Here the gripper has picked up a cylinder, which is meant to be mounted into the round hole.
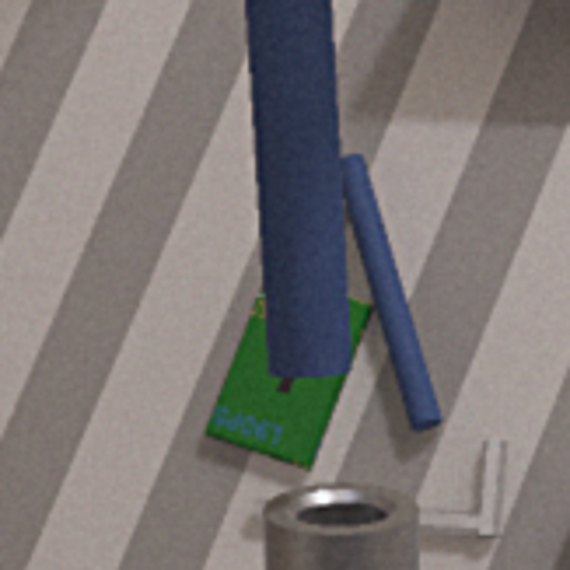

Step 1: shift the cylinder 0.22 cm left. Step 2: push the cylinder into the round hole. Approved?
Not yet. That move goes the wrong way. Tilt the cylinder's tail end 2° right and 6° closer to the camera, pivoting on its leading end. Shift the cylinder 0.22 cm right. Then guide it straight in.
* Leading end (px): x=310, y=371
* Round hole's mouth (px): x=341, y=507
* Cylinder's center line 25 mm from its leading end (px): x=291, y=43
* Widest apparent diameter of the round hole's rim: 92 px
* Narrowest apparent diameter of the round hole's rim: 30 px
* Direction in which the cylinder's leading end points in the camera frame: [0.05, 0.97, 0.23]
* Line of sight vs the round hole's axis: 71°
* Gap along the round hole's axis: 1.13 cm
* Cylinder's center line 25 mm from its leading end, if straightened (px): x=302, y=44
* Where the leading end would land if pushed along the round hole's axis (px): x=313, y=507
